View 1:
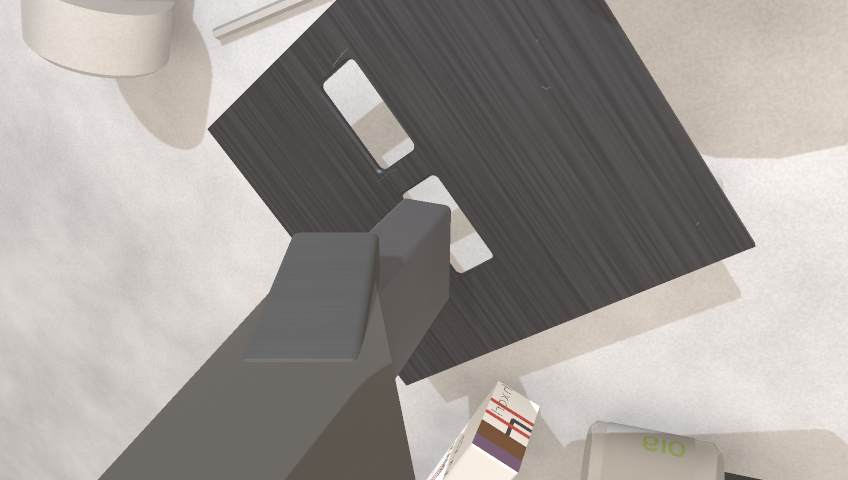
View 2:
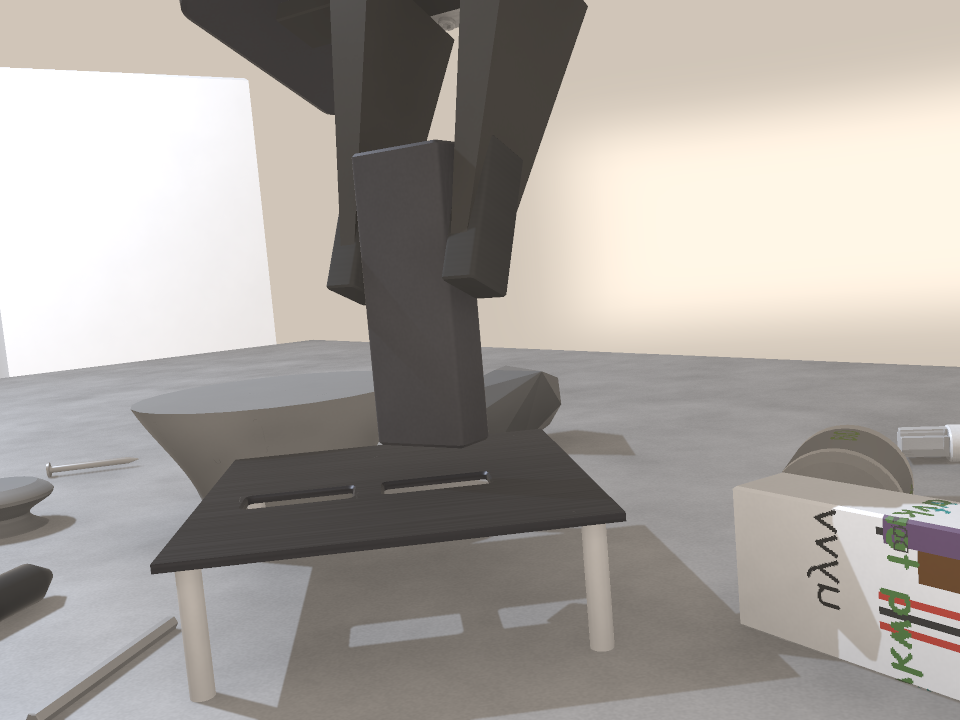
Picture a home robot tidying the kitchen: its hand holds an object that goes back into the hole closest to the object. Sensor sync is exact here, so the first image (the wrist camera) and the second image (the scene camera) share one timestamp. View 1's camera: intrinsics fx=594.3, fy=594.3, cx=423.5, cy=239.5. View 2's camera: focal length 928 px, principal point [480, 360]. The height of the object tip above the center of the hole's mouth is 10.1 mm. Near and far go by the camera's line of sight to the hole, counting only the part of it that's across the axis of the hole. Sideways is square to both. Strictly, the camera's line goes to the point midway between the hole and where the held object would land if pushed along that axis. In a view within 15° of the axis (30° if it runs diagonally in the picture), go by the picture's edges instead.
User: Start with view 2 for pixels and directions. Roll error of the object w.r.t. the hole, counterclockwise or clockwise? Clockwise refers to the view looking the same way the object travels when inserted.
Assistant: clockwise

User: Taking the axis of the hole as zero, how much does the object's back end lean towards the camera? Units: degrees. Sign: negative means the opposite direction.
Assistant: 0

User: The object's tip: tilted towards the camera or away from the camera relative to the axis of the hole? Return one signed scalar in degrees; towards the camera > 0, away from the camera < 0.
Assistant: 0

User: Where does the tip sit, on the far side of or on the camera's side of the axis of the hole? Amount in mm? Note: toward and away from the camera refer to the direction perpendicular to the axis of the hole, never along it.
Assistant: 1.3 mm to the camera's side

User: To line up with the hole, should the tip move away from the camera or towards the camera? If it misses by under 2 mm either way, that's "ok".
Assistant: ok
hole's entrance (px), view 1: [445, 228]
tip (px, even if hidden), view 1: [427, 249]
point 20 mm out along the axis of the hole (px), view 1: [414, 266]
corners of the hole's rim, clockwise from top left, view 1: [397, 197], [434, 174], [494, 259], [456, 278]
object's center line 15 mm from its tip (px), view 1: [401, 281]
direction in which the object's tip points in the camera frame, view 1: [0.37, -0.44, 0.82]
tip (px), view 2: [433, 442]
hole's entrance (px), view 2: [436, 482]
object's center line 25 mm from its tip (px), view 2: [424, 337]
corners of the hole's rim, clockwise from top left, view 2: [383, 482], [486, 471], [491, 482], [383, 494]
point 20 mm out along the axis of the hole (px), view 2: [428, 400]
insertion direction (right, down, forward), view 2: [0.08, 0.99, 0.10]
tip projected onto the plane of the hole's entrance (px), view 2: [437, 483]
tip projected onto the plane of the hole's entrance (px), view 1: [442, 230]

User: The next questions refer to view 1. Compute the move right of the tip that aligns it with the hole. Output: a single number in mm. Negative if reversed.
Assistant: +0.2
